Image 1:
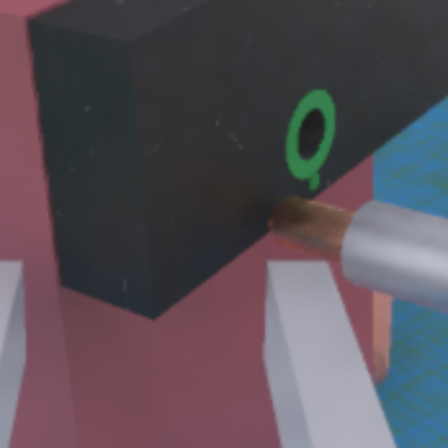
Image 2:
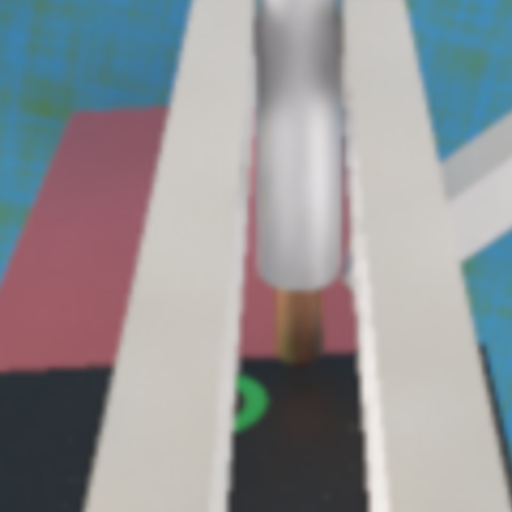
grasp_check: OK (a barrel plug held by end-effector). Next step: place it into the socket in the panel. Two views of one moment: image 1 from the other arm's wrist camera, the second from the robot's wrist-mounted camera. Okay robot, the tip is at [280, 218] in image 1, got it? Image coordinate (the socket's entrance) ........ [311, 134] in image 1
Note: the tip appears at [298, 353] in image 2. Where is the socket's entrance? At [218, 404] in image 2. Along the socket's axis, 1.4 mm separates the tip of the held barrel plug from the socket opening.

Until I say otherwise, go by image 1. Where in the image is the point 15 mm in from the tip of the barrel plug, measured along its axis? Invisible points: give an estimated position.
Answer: [399, 252]

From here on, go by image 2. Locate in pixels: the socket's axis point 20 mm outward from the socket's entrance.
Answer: [202, 233]

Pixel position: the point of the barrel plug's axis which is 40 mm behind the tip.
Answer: [298, 15]

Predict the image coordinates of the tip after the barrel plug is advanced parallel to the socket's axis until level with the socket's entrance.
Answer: [299, 364]

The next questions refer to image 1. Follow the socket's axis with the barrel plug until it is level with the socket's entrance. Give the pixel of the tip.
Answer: [270, 215]

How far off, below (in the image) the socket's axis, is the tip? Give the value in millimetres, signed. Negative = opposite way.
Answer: +9.8

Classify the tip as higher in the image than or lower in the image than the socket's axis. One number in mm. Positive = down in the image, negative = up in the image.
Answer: +9.8

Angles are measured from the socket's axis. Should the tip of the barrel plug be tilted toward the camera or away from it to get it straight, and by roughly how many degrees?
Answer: Toward the camera, 5°

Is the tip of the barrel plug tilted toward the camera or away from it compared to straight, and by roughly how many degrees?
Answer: Away from the camera, 5°

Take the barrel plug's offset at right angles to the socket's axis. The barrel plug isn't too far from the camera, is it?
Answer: No, it isn't.

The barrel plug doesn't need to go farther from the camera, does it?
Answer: Yes, it does.

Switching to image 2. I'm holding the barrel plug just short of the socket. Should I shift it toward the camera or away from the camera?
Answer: I should shift it toward the camera.

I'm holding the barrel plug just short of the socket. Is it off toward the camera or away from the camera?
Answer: It's off away from the camera.

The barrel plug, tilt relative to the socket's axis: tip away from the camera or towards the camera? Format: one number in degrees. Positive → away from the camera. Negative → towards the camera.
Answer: +3

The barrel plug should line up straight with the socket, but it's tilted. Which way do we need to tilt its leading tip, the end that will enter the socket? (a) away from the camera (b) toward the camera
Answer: b
